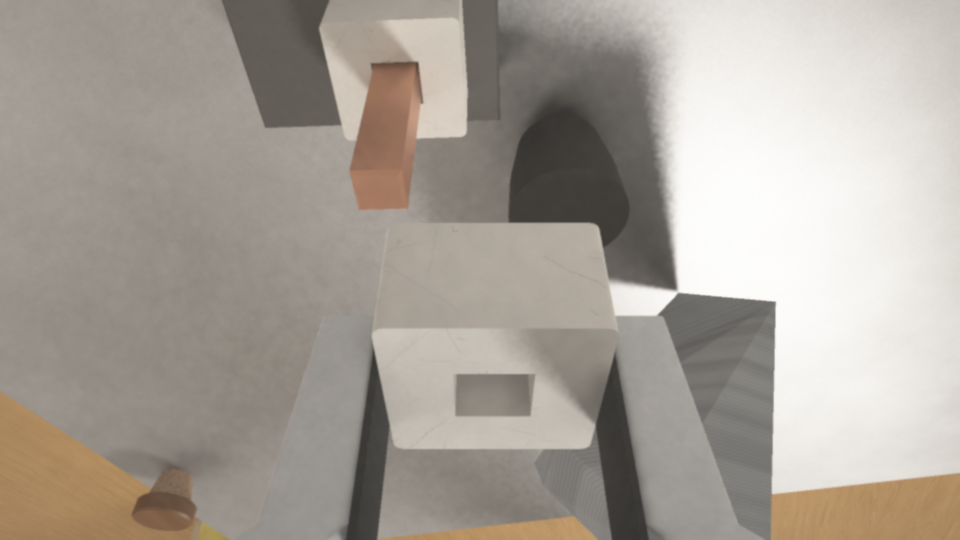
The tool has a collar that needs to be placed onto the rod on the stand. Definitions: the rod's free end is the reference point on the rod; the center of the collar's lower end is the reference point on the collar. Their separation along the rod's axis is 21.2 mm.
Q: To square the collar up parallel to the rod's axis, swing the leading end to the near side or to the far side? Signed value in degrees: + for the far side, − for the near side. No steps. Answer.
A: 0.0

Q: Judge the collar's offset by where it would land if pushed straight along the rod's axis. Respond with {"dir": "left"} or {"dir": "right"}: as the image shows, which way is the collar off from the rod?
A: {"dir": "right"}

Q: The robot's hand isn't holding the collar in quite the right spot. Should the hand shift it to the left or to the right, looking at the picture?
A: It should shift it to the left.

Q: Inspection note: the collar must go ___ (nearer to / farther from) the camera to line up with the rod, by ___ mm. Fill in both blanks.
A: Farther from, 2.8 mm

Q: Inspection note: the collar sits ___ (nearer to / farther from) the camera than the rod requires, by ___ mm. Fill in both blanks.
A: Nearer to, 2.8 mm

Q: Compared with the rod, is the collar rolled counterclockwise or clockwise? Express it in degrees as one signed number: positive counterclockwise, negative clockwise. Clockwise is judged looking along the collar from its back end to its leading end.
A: -2.4

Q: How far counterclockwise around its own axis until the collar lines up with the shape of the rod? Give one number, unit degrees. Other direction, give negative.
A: 2.4
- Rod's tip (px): (379, 192)
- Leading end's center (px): (491, 292)
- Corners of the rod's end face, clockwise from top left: (353, 176), (397, 174), (403, 208), (361, 209)
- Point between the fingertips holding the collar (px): (492, 347)
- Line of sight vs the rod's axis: 40.5°
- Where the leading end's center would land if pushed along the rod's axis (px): (489, 188)
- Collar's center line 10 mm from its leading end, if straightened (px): (492, 355)
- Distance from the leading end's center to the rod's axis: 17.1 mm
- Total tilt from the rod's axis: 0.0°
